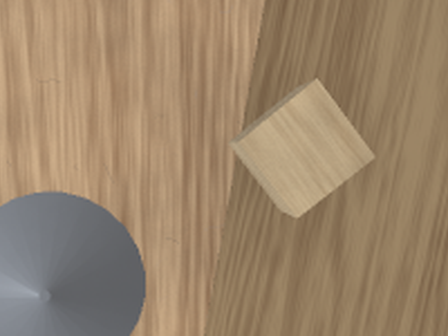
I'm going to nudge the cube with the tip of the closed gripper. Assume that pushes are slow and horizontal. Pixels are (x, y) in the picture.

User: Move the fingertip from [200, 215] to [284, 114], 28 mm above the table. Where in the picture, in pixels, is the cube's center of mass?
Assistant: [297, 149]

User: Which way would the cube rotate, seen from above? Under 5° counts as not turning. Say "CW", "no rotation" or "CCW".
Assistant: CW
